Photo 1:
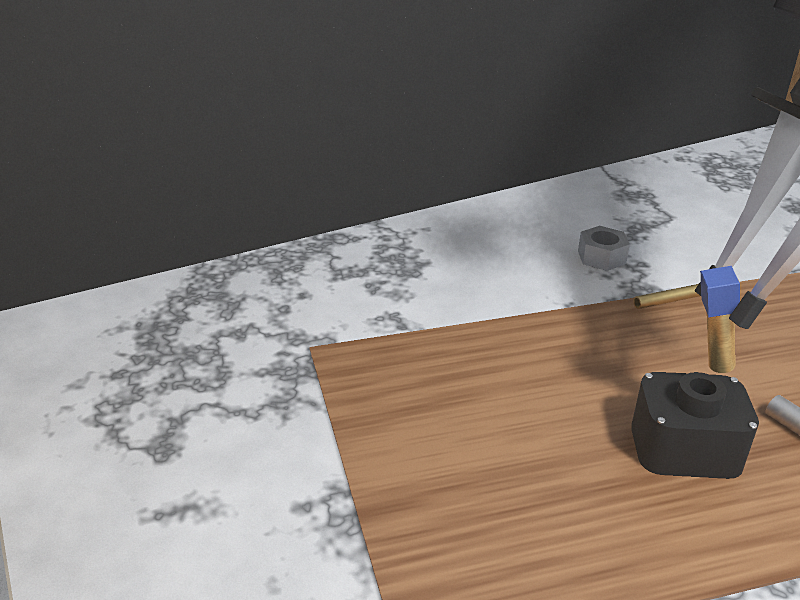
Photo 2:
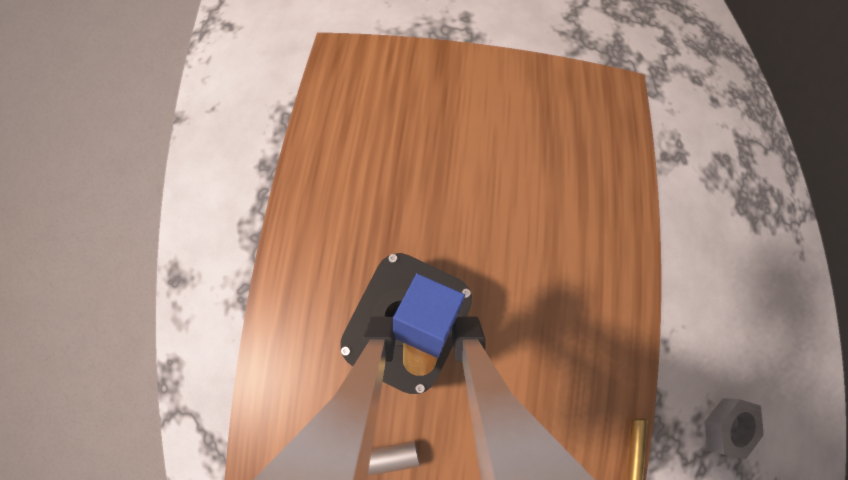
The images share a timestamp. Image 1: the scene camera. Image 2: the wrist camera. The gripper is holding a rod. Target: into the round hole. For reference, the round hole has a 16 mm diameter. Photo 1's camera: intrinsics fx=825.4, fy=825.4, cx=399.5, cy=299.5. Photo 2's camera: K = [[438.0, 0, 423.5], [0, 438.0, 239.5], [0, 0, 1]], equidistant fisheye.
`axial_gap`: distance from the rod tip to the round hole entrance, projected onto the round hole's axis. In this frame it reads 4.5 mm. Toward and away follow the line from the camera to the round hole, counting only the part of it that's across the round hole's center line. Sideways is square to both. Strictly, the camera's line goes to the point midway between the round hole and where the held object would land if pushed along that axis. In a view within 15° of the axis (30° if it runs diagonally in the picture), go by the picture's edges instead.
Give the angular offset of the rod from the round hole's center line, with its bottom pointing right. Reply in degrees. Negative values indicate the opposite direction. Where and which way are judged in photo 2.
-3
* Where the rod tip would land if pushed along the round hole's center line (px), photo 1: (720,370)
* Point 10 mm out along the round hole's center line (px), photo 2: (399,314)
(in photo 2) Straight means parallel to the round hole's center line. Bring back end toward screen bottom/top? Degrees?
Toward screen bottom, 14°
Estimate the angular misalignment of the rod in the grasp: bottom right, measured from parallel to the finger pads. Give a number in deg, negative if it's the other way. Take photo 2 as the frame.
-3
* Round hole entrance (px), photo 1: (703,386)
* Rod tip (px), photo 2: (419,359)
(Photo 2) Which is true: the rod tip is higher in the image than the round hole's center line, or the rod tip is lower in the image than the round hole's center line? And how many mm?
21 mm lower
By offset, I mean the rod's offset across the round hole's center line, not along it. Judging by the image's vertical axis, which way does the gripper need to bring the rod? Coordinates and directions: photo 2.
Up
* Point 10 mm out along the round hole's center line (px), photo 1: (706,373)
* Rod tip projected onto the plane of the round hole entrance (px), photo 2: (419,359)
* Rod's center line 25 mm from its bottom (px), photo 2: (422,344)
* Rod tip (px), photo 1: (721,364)
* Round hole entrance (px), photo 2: (400,316)
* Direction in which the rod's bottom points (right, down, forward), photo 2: [-0.06, 0.50, 0.86]
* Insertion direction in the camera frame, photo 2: [0.00, 0.27, 0.96]
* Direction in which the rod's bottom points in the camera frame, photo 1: [0.24, 0.78, 0.58]
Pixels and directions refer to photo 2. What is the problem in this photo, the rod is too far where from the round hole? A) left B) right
B
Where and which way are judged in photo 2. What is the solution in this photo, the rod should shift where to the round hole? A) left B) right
A
